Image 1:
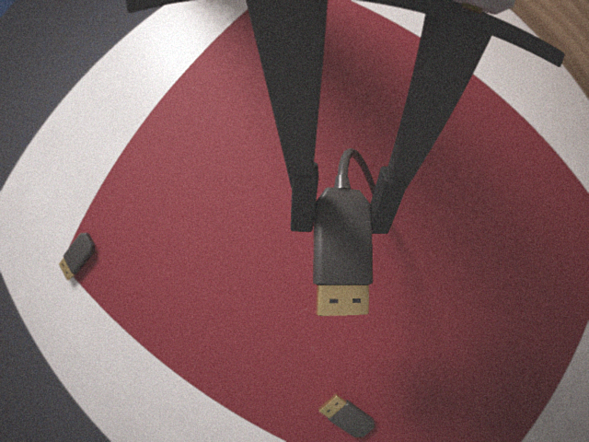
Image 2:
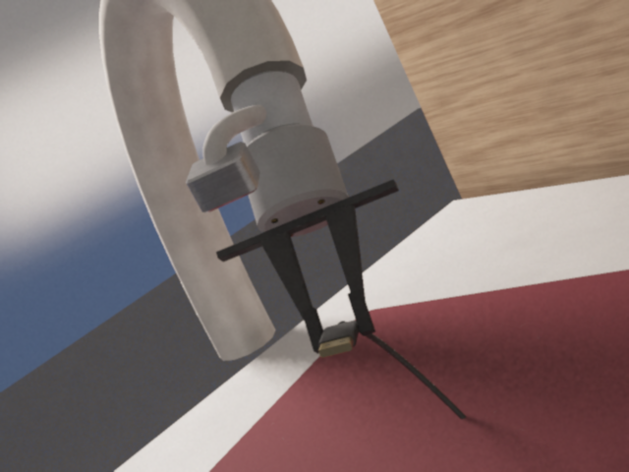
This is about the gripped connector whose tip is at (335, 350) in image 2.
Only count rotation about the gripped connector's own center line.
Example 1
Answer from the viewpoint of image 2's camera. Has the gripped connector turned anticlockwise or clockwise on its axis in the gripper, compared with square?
clockwise
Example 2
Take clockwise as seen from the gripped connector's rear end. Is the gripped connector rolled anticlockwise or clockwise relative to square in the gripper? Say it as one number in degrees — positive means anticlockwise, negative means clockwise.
7
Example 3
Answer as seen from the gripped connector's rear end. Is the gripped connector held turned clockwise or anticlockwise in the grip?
anticlockwise
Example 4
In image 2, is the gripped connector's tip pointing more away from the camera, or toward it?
toward
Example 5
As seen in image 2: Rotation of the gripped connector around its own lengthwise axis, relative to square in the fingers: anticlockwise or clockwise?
clockwise
